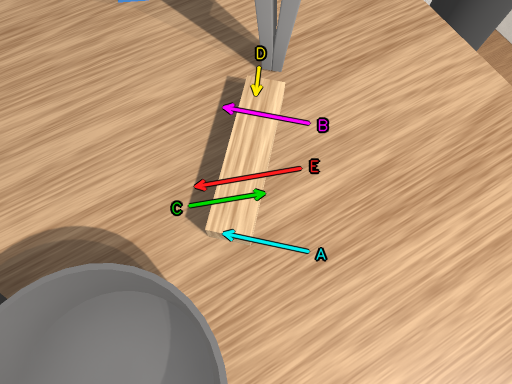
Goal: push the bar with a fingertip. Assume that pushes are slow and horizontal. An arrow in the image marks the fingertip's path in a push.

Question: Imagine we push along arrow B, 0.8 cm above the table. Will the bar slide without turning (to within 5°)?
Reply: No.
